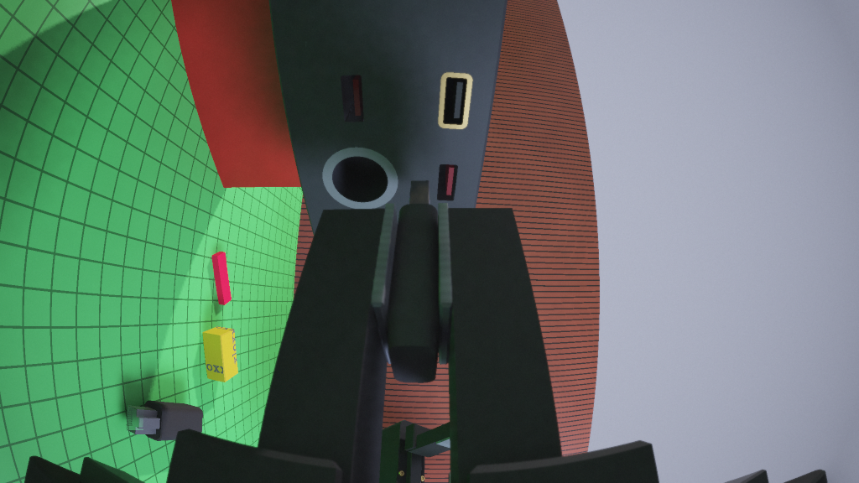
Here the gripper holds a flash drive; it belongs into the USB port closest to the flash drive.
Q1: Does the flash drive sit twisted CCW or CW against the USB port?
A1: It sits twisted 3.5° CCW.

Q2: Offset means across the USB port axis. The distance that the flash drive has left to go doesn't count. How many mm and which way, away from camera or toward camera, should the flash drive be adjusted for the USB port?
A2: 1.4 mm away from the camera.

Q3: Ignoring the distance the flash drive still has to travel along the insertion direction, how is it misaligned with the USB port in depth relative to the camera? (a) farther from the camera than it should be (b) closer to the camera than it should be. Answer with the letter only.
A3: b

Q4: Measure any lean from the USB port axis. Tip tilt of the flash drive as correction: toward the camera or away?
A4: As correction, the tip should be tilted 3.8° toward the camera.

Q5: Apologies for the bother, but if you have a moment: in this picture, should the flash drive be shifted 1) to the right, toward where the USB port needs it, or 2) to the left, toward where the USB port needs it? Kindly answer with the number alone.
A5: 1
